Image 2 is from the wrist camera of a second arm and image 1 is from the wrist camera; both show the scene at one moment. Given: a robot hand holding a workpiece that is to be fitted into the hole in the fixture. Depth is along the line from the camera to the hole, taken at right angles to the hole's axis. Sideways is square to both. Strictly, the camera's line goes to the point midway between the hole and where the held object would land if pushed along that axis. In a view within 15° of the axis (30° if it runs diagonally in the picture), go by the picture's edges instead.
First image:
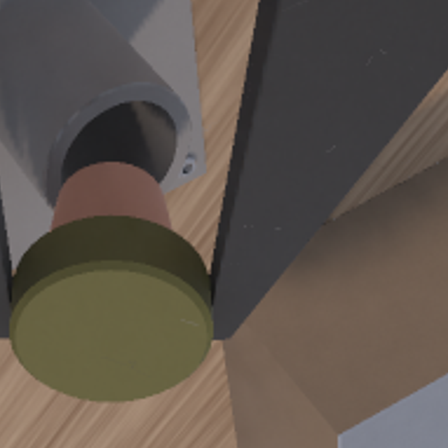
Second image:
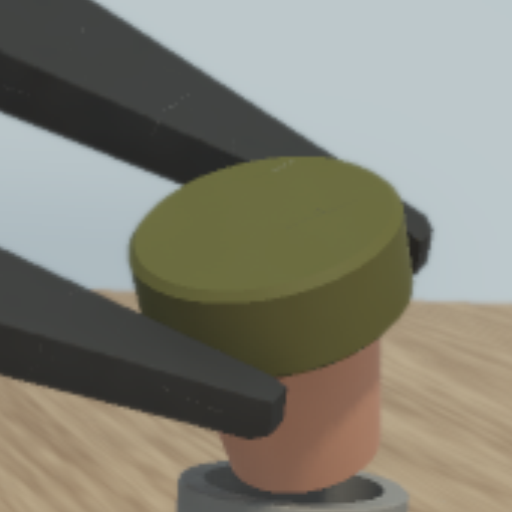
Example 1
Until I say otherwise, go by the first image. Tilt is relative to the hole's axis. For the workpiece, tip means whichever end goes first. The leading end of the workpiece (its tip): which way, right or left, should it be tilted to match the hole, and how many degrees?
Left, 24°
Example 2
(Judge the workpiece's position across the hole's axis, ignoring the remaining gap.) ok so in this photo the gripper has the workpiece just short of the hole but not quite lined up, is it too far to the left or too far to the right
too far to the left
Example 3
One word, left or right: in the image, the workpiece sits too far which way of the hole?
left
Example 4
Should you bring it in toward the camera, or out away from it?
In toward the camera
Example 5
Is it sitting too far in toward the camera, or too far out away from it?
Too far out away from it
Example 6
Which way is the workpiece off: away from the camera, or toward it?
away
